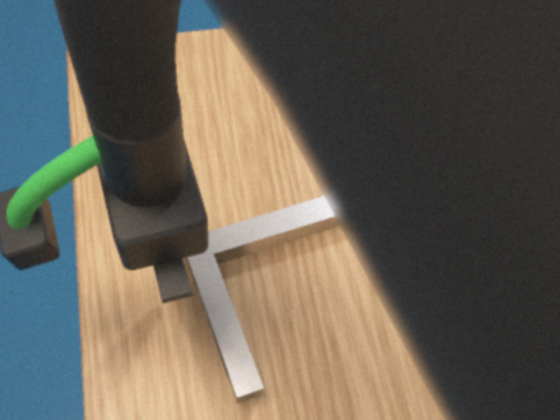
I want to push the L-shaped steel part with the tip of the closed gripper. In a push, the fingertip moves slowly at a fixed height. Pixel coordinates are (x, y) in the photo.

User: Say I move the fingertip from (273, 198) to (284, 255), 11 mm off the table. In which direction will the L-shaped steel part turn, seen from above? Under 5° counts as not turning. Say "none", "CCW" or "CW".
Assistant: CW
